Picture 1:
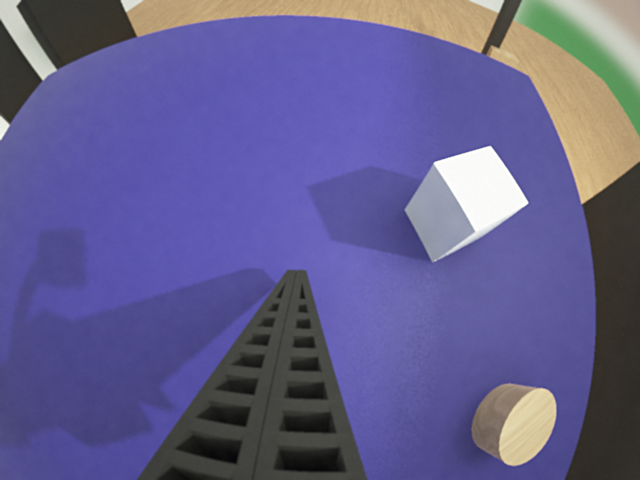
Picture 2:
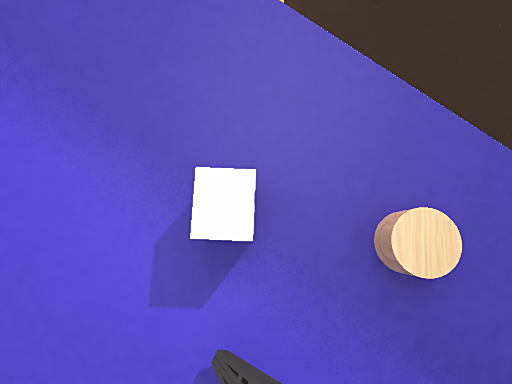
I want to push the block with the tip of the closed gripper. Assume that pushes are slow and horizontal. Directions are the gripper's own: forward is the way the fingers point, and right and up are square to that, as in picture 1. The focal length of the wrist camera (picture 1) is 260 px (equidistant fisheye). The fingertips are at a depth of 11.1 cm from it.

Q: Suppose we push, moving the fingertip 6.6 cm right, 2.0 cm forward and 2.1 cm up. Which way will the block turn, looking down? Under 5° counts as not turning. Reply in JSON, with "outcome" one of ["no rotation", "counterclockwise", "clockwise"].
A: {"outcome": "no rotation"}

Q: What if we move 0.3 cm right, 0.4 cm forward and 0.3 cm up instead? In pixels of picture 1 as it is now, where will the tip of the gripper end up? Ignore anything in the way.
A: [303, 267]
